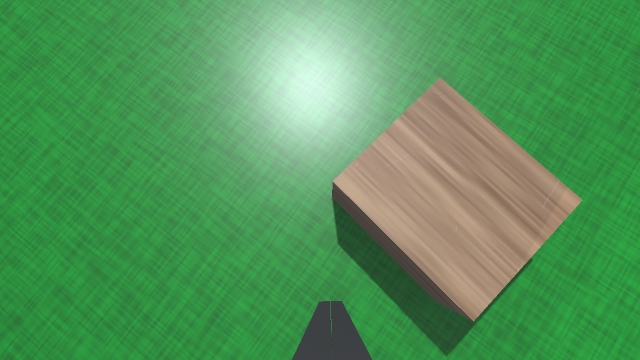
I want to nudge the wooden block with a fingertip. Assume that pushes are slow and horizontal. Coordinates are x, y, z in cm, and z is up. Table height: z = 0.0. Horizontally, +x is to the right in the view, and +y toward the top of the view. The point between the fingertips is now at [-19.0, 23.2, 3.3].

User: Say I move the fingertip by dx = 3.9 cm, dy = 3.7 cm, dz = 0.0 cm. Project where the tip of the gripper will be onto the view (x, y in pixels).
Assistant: [427, 212]

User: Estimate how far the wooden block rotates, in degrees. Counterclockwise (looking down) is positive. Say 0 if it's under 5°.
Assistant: 0
